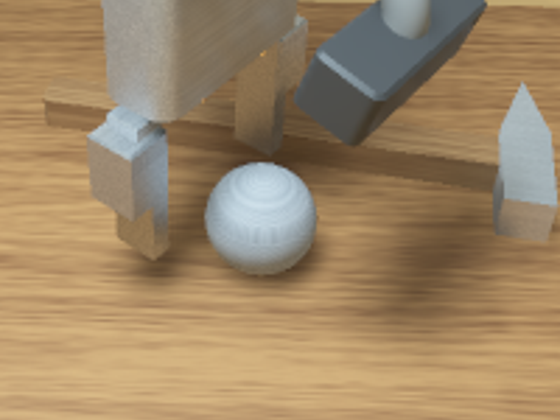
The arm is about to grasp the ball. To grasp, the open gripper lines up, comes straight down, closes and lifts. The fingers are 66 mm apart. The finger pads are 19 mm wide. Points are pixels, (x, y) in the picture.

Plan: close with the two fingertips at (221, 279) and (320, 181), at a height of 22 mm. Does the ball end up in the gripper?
Yes
